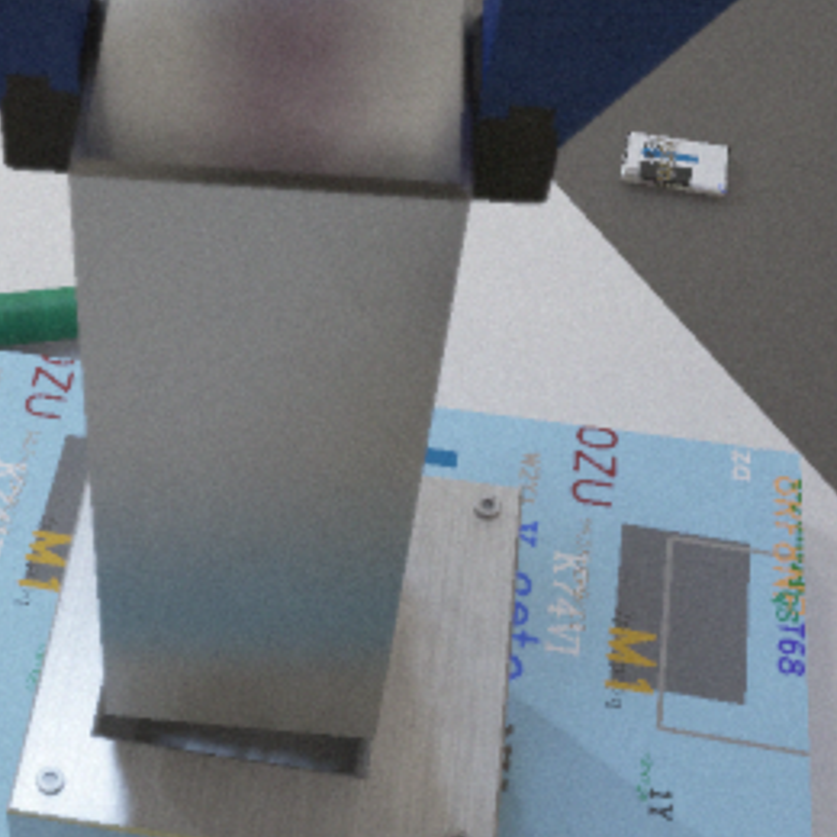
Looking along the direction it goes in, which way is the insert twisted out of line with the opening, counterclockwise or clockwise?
It's twisted 4° counterclockwise out of line.
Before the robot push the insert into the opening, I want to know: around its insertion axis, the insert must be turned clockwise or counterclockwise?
Clockwise
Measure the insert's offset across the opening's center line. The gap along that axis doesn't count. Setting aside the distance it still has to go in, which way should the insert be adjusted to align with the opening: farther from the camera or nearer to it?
Nearer
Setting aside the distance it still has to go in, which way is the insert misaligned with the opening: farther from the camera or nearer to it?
Farther
